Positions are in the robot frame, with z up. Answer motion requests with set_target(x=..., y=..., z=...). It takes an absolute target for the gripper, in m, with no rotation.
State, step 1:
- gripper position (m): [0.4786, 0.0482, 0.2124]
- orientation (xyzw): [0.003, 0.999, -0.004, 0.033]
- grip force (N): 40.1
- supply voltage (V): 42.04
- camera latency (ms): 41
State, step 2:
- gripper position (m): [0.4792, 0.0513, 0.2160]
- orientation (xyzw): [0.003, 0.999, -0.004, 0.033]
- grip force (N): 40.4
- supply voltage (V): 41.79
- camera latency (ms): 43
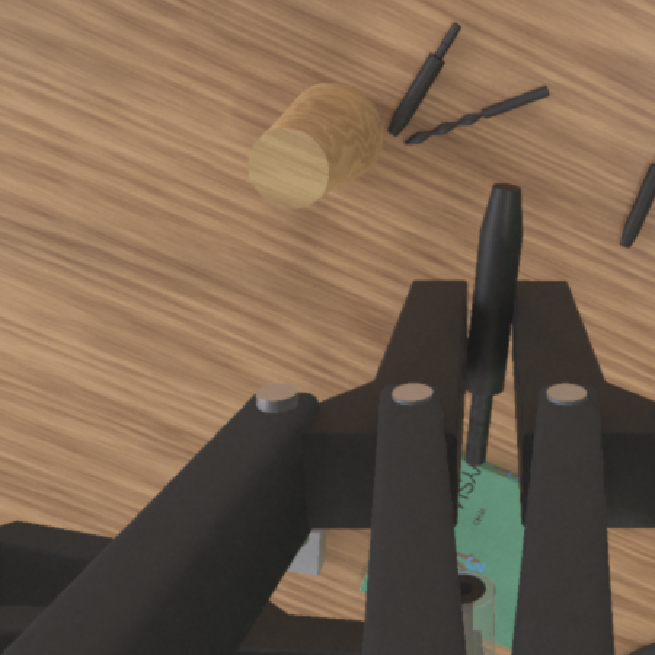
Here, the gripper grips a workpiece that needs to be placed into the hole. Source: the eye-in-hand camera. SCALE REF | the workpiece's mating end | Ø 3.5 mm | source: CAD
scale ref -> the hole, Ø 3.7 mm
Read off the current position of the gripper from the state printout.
[0.4792, 0.0513, 0.2160]
